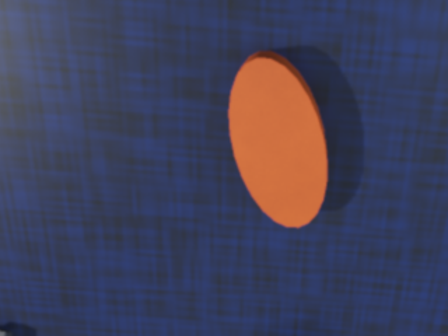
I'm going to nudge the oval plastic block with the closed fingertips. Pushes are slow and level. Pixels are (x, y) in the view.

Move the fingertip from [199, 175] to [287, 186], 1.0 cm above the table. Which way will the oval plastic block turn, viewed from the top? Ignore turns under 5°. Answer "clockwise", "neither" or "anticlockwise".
anticlockwise

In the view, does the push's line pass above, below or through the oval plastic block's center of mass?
Below it

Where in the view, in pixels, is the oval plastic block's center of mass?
[280, 142]

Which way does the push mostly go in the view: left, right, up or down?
right
